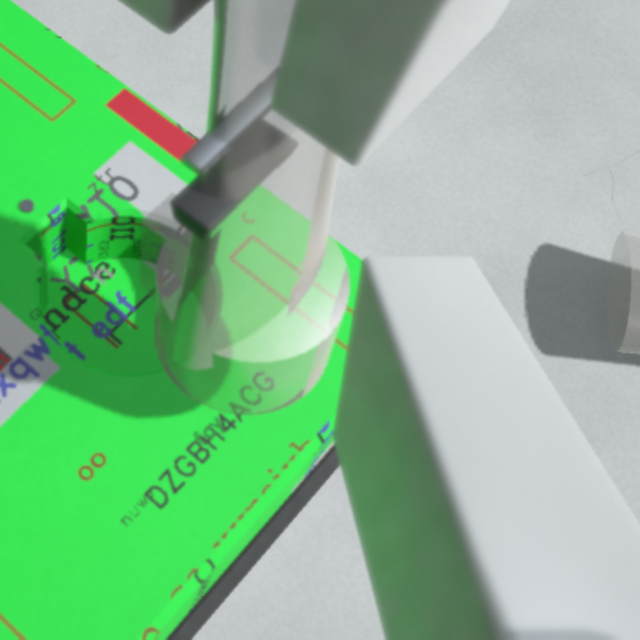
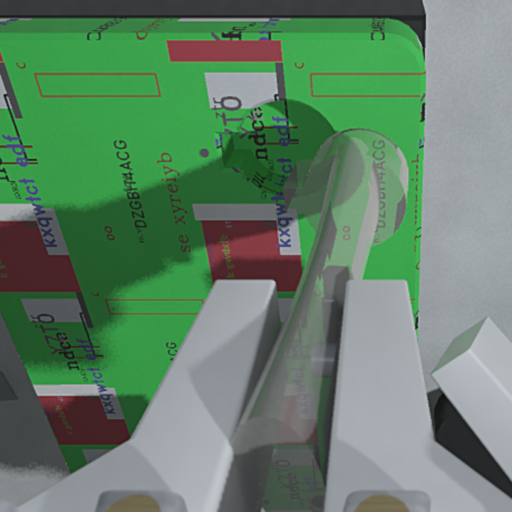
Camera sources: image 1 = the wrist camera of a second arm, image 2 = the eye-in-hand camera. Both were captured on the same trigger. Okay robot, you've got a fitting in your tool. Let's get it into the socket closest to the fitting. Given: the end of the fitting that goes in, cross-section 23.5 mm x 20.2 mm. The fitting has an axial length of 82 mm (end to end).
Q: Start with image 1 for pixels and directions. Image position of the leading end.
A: (240, 343)
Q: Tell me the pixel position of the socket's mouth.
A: (128, 289)
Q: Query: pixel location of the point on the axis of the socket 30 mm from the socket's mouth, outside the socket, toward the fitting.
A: (141, 158)
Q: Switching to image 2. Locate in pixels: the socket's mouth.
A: (286, 152)
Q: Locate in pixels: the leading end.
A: (361, 170)
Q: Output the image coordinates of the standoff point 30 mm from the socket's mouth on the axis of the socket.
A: (263, 214)
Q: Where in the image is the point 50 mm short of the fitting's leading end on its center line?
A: (326, 309)
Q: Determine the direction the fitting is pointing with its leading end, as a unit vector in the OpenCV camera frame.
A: [0.06, -0.55, 0.83]
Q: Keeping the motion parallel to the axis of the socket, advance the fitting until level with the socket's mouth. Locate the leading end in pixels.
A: (363, 153)
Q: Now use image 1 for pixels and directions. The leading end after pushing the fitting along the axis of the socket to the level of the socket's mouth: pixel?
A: (230, 375)
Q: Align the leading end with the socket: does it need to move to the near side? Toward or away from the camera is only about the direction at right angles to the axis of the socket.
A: No
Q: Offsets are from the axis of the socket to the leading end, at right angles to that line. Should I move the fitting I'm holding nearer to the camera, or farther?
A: I should move it farther.
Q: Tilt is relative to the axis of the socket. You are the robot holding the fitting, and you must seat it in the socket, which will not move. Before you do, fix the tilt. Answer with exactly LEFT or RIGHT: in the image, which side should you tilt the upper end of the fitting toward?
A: RIGHT
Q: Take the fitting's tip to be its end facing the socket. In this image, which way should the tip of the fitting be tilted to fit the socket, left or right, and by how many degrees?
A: Left, 3 degrees
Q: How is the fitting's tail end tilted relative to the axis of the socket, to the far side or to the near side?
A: Far side
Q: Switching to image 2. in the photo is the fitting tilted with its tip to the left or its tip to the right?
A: right
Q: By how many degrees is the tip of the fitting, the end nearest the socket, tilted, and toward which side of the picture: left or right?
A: 4° to the right
